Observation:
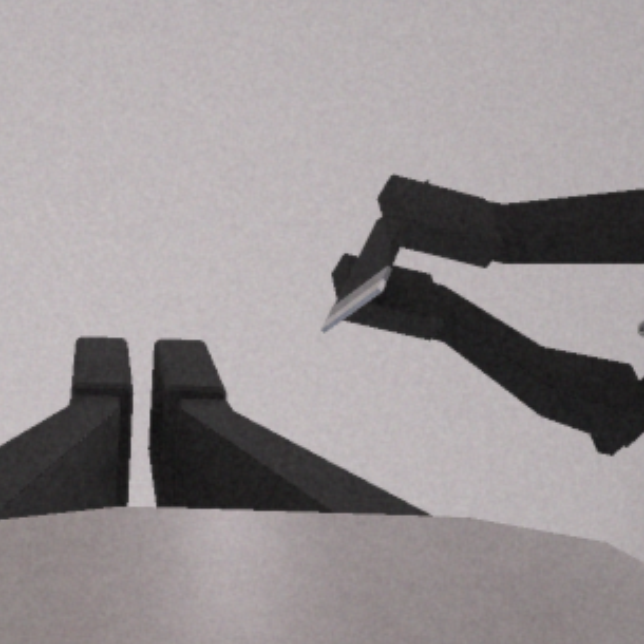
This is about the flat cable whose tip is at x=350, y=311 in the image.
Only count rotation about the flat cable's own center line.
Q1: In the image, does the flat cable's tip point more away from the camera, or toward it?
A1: Toward
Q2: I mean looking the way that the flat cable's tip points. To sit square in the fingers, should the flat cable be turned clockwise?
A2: Yes
